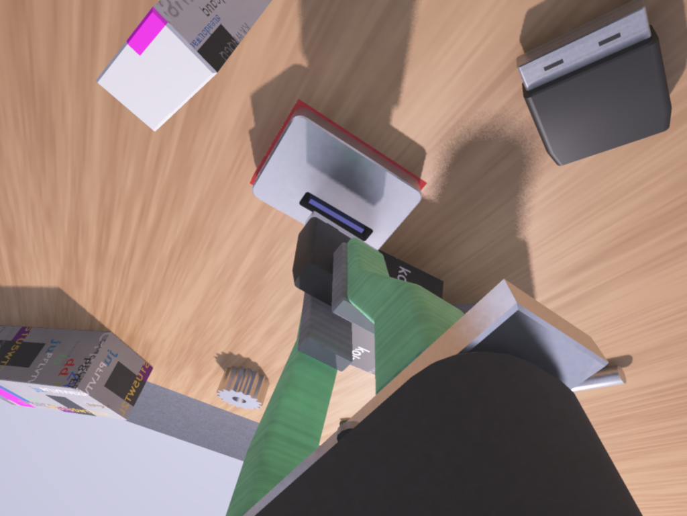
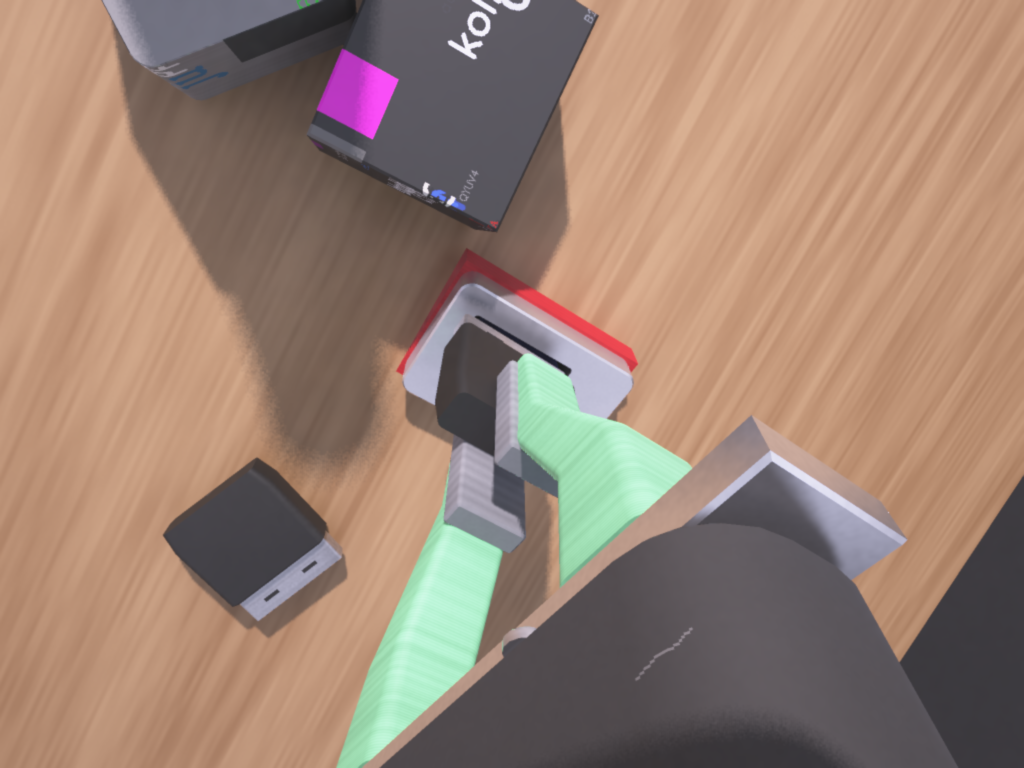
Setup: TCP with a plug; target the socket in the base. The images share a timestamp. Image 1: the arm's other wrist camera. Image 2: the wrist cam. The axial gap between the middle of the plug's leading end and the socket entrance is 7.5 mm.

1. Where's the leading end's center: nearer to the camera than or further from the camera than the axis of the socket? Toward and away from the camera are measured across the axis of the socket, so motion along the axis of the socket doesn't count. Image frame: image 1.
Further

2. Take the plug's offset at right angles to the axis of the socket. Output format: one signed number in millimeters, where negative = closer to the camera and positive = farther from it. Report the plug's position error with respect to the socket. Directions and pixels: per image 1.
4

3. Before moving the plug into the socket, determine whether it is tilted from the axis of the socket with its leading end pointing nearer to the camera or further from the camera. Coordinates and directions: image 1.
Further

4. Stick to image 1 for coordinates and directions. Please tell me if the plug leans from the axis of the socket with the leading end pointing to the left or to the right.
Left

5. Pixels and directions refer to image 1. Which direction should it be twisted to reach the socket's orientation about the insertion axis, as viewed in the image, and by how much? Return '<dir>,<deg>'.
counterclockwise,2

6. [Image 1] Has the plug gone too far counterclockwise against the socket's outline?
No

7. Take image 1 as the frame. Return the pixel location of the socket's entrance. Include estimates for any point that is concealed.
(336, 217)

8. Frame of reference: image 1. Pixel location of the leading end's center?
(342, 237)

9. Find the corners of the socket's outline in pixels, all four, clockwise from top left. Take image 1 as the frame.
(306, 190), (374, 230), (364, 242), (297, 203)

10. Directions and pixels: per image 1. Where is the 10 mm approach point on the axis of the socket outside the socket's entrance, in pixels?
(335, 231)

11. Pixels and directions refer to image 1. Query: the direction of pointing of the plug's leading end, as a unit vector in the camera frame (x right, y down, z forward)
[0.00, -0.54, 0.84]

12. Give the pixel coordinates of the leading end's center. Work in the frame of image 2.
(510, 352)

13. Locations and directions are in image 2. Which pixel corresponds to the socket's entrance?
(519, 352)

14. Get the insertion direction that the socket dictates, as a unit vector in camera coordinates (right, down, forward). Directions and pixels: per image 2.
[-0.03, -0.49, 0.87]

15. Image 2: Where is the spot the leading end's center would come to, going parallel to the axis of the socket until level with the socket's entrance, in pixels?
(509, 339)

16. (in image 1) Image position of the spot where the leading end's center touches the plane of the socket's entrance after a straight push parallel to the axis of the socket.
(343, 226)
